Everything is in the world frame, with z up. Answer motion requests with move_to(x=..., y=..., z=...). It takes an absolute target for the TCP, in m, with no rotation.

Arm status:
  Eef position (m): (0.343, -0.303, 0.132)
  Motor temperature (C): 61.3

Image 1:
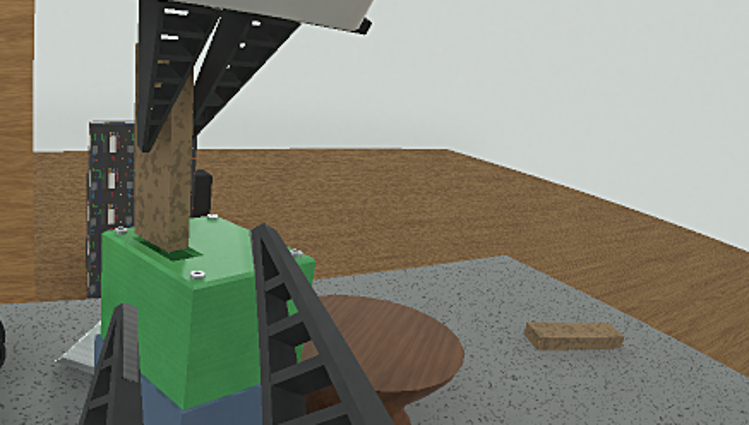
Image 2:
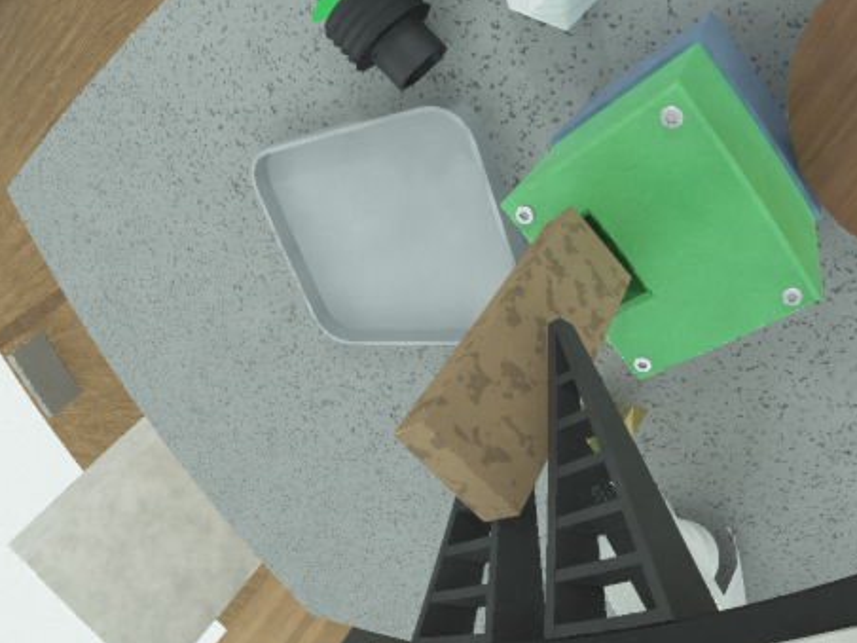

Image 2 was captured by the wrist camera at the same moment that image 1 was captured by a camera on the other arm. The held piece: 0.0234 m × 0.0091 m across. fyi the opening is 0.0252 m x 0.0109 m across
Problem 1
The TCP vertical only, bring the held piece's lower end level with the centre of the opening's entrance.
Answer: move_to(x=0.343, y=-0.303, z=0.131)
